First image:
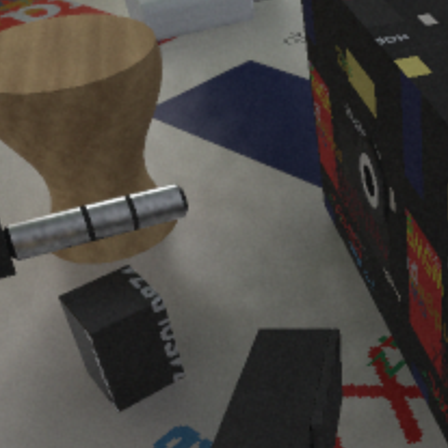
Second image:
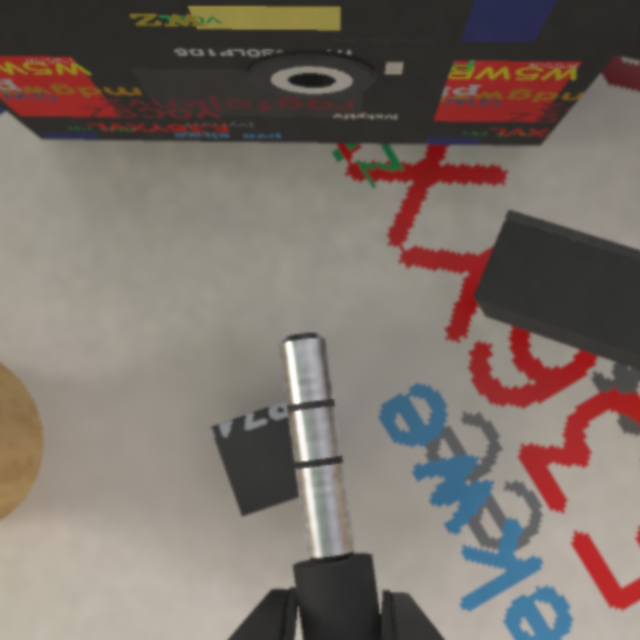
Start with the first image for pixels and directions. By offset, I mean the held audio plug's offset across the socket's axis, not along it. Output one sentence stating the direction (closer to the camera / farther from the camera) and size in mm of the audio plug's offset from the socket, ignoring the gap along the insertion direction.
The audio plug is 2 mm closer to the camera.
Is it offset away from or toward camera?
Toward
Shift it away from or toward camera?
Away
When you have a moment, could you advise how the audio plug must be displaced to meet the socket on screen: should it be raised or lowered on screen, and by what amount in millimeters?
Lowered, 4 mm
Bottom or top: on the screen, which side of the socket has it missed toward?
top
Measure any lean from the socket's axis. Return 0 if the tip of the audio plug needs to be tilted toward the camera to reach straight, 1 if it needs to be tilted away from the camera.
0
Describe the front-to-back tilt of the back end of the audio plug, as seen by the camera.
Leaning toward the camera
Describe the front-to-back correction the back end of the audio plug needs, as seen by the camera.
Leaning away from the camera
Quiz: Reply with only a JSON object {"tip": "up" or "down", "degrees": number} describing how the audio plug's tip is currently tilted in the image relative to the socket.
{"tip": "up", "degrees": 2}
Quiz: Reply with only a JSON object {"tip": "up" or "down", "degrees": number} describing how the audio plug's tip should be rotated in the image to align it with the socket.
{"tip": "down", "degrees": 2}
